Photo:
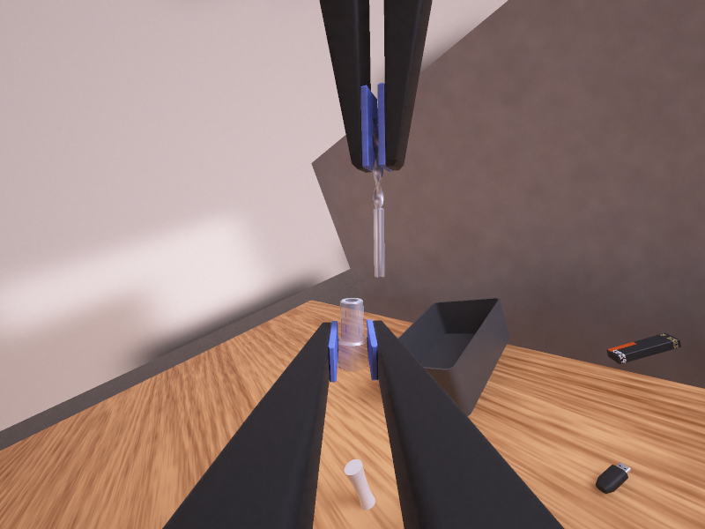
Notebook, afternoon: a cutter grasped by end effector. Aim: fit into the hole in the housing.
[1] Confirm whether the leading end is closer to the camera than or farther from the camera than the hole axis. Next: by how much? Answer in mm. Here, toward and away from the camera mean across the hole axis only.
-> Closer, 0.9 mm
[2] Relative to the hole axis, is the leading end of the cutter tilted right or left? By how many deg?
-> 0°
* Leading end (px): [379, 277]
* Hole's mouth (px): [351, 300]
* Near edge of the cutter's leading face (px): [379, 277]
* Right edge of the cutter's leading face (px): [384, 276]
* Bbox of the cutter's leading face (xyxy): [374, 276, 384, 277]
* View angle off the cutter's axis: 80°
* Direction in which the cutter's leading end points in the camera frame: [0.02, 0.99, 0.15]
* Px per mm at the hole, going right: 2.9
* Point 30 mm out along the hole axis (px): [349, 212]
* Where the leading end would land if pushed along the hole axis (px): [379, 300]
